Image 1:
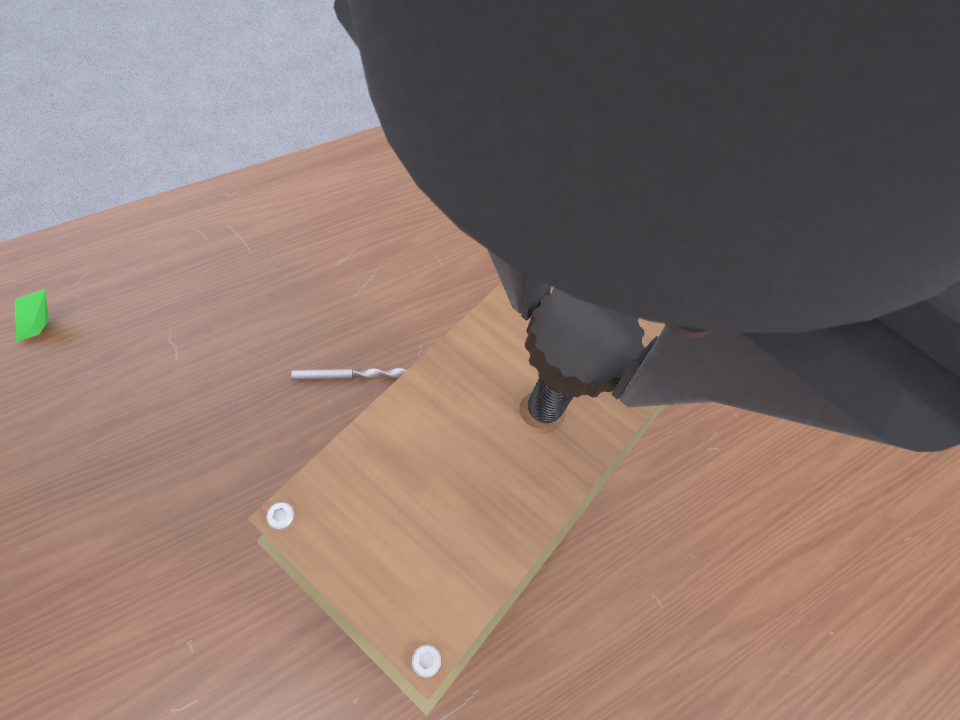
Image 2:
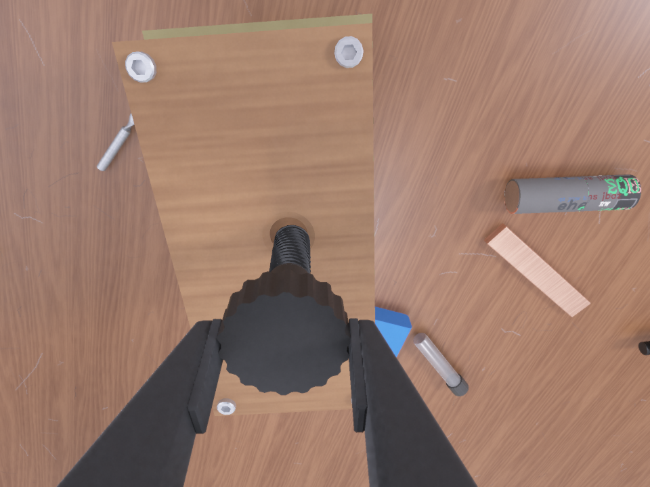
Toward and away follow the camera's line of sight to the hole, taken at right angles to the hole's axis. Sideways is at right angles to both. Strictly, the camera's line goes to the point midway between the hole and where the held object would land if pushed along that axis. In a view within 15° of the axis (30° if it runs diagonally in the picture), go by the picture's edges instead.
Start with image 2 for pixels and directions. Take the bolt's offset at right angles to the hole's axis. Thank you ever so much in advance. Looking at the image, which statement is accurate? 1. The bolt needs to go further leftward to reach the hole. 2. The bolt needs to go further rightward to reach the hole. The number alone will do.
1
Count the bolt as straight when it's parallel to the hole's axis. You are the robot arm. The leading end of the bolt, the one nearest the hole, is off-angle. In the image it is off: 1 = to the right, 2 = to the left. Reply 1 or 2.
2
